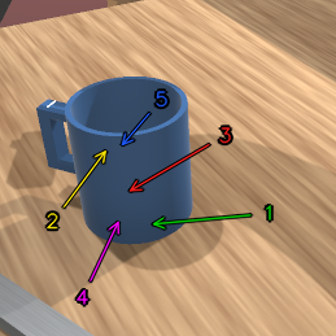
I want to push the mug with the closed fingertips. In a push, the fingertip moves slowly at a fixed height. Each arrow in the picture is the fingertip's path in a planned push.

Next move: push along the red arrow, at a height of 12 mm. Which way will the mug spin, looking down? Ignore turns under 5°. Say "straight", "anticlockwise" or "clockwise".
straight
